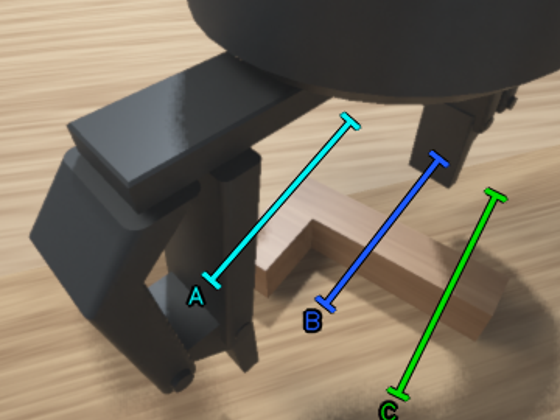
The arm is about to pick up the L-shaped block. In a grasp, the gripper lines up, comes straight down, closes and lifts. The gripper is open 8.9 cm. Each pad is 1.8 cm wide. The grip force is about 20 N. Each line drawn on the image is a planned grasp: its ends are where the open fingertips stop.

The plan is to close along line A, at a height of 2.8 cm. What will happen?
The fingers miss it, and close on air.
